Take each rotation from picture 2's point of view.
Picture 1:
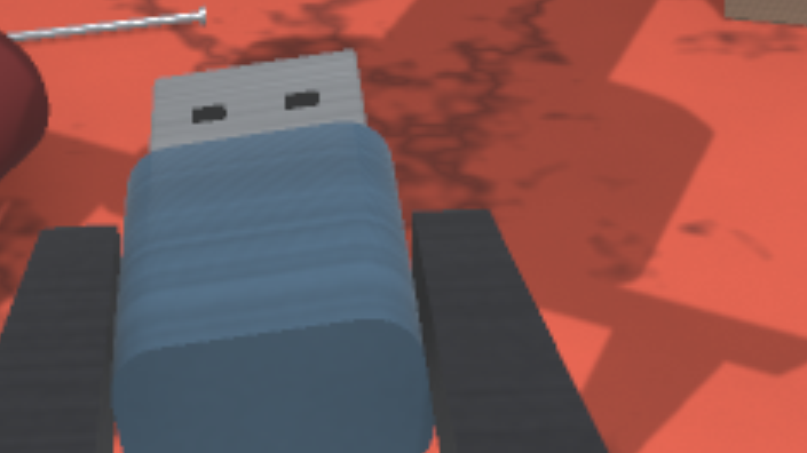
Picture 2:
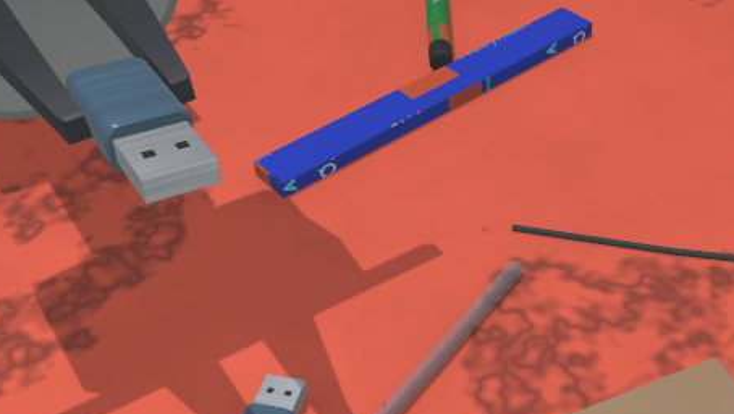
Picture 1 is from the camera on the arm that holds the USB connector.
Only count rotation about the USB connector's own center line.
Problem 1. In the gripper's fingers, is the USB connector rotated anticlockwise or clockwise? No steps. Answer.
Clockwise

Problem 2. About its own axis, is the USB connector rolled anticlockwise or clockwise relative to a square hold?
Clockwise

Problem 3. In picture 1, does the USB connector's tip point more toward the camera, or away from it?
Away
